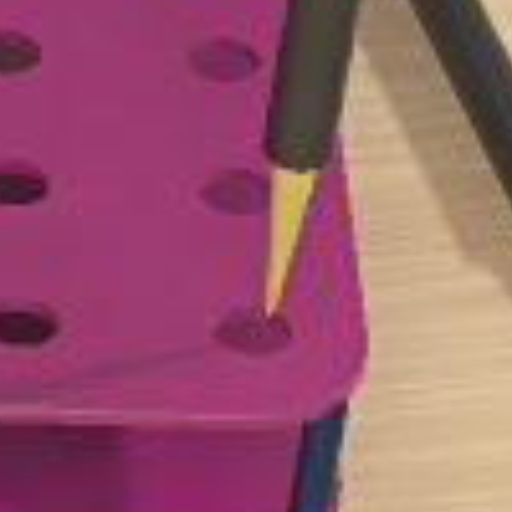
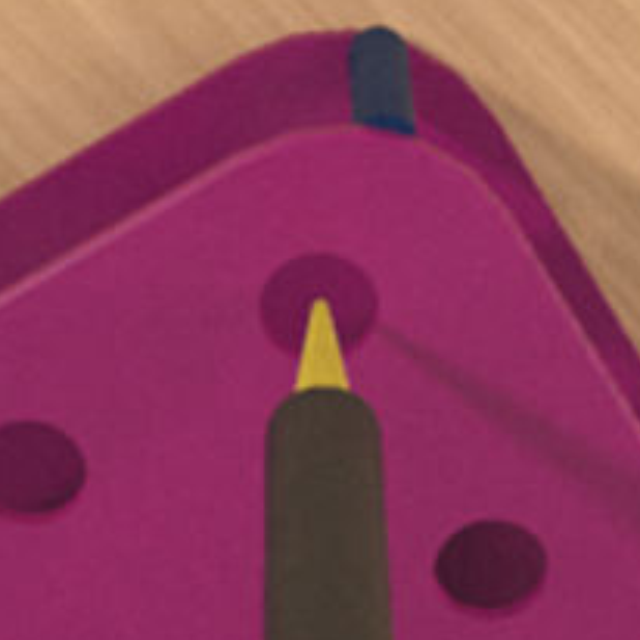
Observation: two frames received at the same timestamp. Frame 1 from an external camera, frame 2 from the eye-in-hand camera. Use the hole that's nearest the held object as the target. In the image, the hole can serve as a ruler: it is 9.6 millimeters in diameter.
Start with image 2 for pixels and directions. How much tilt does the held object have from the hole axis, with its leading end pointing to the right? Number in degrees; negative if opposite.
0

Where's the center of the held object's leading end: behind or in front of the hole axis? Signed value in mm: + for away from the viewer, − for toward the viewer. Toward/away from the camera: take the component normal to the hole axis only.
-2

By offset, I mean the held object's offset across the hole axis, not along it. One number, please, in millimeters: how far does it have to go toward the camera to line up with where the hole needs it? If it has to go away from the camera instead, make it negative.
-2 mm
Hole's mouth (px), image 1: x=252, y=330
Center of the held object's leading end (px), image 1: x=269, y=311
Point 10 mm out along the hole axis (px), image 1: x=263, y=261
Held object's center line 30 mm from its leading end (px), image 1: x=307, y=95
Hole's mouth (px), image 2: x=318, y=308
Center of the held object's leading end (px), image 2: x=320, y=306
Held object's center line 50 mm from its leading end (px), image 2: x=327, y=628
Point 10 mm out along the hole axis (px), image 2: x=320, y=363
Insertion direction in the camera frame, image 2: [0.02, -0.52, 0.85]
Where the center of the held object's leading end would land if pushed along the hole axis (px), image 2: x=319, y=287
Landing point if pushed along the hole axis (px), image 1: x=265, y=336

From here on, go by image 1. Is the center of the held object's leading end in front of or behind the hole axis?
In front

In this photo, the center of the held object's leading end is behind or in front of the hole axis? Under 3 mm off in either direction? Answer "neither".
neither
